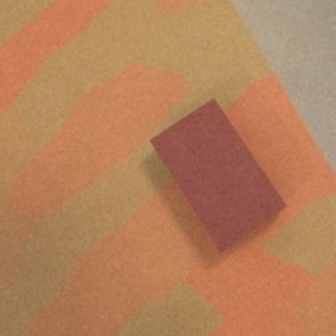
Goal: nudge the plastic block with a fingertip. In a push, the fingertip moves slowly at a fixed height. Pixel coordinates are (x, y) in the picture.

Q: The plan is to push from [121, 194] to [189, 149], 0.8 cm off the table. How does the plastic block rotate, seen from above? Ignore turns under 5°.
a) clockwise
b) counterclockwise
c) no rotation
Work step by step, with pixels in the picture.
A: In the picture, it goes mostly right.
The center of mass is at [218, 174].
The push's line passes above the center of mass.
Pushing right, above the center of mass, turns it clockwise.
Answer: a
